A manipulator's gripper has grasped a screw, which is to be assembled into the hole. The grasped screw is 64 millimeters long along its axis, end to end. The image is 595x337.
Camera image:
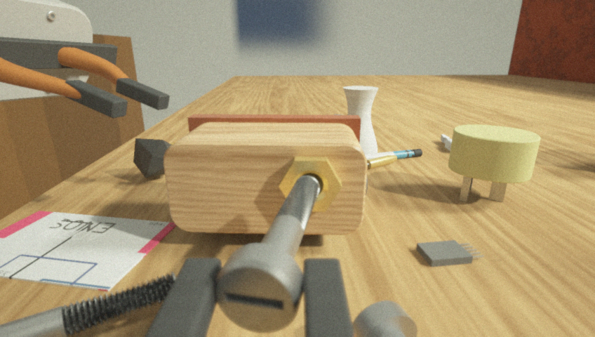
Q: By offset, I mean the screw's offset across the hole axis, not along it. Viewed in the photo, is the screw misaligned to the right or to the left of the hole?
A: Left
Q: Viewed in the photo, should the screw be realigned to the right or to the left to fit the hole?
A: Right
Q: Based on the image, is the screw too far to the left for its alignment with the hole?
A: Yes
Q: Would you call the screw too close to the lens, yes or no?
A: Yes
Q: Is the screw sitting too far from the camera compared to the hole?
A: No
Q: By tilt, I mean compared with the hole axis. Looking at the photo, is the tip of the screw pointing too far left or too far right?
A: It's pointing too far right.
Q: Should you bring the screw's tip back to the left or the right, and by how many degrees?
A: The left, 10°
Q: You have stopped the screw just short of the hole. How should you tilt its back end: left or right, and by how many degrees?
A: Right, 10°
